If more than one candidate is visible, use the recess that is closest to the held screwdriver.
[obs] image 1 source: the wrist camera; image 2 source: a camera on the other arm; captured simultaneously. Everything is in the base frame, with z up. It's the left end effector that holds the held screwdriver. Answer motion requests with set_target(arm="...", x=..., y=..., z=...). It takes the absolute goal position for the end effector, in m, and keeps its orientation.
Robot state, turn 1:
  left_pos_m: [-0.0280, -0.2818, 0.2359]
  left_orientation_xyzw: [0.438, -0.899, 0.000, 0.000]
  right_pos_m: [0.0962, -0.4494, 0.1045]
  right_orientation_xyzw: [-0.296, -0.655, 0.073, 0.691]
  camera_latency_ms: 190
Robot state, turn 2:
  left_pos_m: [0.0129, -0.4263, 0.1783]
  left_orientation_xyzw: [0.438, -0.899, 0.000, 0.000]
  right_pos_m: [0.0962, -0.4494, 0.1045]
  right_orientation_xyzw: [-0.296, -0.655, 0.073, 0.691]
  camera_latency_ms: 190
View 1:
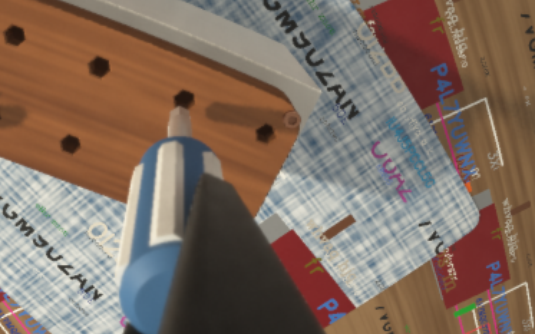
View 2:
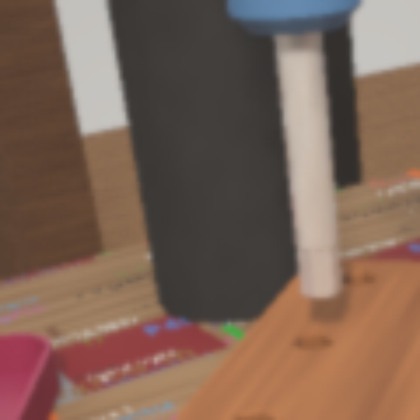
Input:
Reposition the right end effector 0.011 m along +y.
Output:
set_target(arm="right", x=0.0962, y=-0.4384, z=0.1045)

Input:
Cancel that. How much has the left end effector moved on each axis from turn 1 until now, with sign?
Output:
[0.0409, -0.1445, -0.0576]

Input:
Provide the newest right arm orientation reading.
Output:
[-0.296, -0.655, 0.073, 0.691]
